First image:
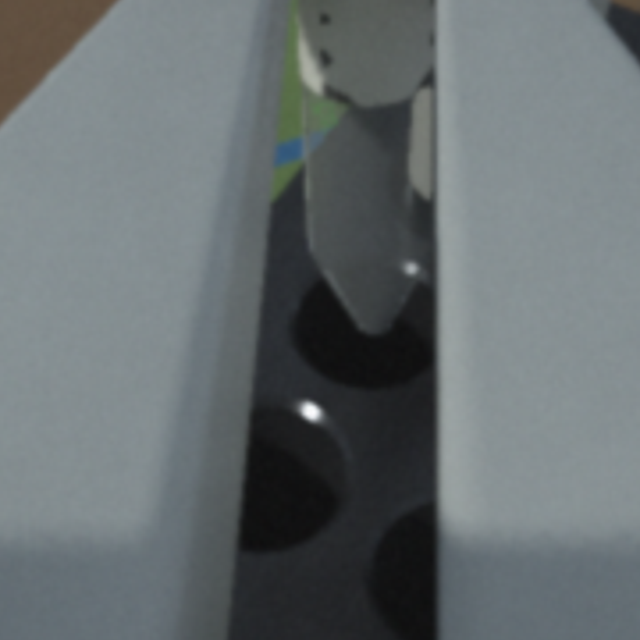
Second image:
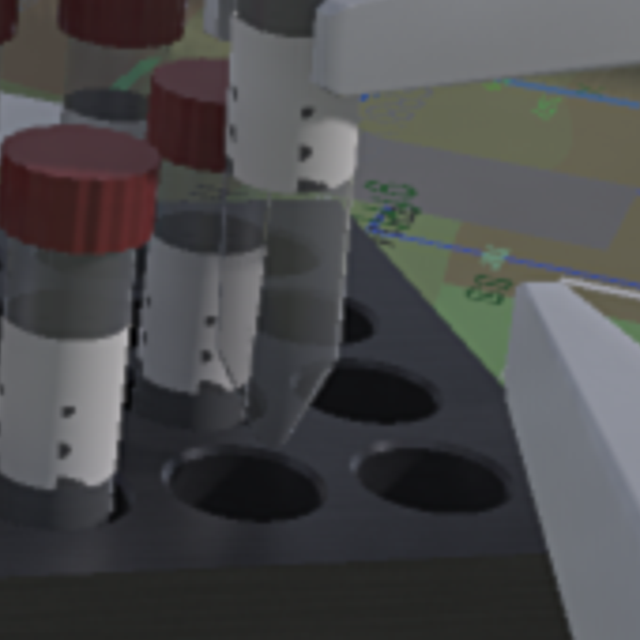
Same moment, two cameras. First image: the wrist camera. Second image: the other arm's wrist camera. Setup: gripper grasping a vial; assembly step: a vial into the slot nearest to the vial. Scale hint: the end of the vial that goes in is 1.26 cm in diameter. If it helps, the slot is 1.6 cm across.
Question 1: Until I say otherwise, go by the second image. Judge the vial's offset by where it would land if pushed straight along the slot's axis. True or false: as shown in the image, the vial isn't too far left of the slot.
True
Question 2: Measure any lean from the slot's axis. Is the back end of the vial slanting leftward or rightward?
It slants leftward.
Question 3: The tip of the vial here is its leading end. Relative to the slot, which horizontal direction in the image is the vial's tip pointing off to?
Right
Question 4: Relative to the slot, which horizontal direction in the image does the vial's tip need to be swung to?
Left
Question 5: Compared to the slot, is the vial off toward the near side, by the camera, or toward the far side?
Toward the far side, 2.8 mm.
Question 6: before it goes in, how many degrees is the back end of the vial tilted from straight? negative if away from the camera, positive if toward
+8.2°
